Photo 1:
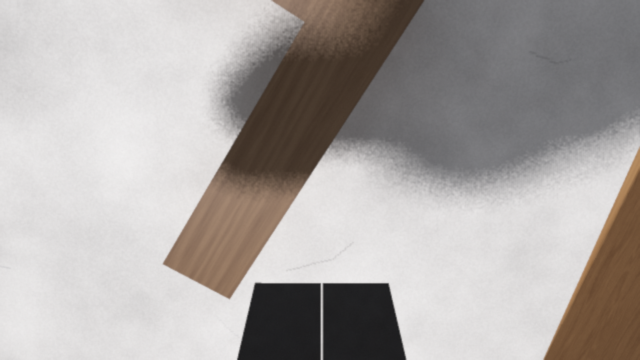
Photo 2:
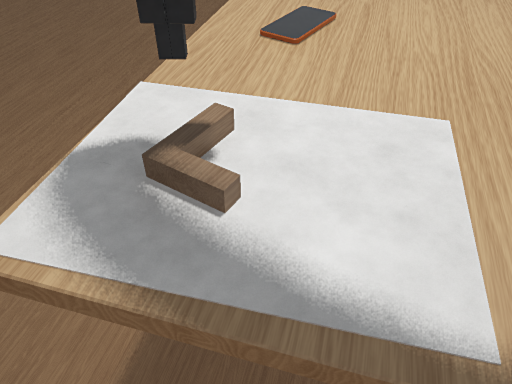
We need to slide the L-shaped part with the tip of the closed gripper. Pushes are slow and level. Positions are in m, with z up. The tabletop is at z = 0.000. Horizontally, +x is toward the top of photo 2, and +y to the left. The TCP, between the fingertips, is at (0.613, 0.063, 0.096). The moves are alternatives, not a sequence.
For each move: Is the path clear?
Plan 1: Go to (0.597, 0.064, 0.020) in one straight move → No
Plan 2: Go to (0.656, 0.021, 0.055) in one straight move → Yes
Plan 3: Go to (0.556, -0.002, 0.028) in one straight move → Yes
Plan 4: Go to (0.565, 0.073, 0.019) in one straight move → No
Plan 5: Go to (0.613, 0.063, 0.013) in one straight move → No
